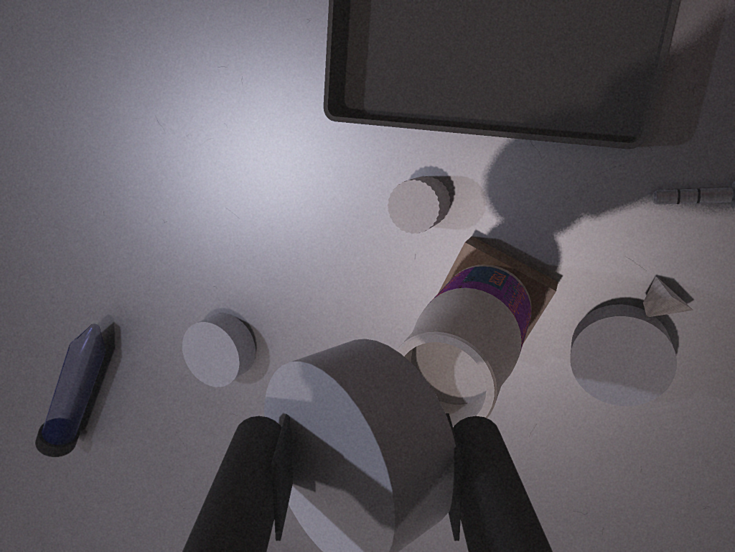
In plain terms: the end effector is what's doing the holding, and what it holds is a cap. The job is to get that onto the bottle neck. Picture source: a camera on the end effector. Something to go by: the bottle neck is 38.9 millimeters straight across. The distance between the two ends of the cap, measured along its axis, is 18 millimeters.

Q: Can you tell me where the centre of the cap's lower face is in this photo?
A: (383, 432)
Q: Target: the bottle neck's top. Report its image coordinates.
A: (440, 385)
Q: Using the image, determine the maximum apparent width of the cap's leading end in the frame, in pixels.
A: 201
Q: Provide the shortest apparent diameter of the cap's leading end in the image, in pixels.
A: 114
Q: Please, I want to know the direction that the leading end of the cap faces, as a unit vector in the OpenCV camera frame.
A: [0.74, -0.18, 0.64]
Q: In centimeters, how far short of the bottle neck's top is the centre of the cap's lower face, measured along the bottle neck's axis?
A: 6.31 cm
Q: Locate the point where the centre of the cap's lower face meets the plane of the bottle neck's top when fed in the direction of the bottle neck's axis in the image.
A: (448, 337)
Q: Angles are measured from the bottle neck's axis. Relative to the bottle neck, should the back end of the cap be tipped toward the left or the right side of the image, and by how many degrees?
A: Toward the right side, 26 degrees
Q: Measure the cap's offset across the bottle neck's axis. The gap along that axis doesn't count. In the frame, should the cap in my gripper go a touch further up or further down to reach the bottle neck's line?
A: down
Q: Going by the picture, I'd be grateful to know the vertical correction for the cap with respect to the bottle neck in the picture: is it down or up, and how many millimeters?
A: Down, 18.3 mm
